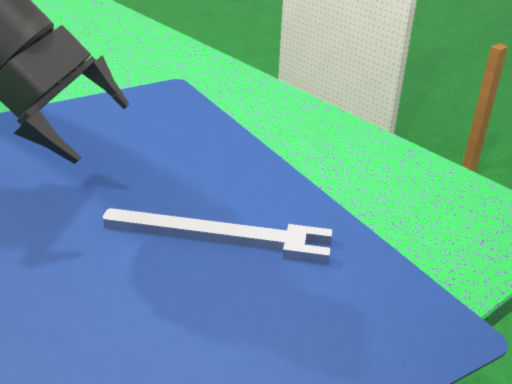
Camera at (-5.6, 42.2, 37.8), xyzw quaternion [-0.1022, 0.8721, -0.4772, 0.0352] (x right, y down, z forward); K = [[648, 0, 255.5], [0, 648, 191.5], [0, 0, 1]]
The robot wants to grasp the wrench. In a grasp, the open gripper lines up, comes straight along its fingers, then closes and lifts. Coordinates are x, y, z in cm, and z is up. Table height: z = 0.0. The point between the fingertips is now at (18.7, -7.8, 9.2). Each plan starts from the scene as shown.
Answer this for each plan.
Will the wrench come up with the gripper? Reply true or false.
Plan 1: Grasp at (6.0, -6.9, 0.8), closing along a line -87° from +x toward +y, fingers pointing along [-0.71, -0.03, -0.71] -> true
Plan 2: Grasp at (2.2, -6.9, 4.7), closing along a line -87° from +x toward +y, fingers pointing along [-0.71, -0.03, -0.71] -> false
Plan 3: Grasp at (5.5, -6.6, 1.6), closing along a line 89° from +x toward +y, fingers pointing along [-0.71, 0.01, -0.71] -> false
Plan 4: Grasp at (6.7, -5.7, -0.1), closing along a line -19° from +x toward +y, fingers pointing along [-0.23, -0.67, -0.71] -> false
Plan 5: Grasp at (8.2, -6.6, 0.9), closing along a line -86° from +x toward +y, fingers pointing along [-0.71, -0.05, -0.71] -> true
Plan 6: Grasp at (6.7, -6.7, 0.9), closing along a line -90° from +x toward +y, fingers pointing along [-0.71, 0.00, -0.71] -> true
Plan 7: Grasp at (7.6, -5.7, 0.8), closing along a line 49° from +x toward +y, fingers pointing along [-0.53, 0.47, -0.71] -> false
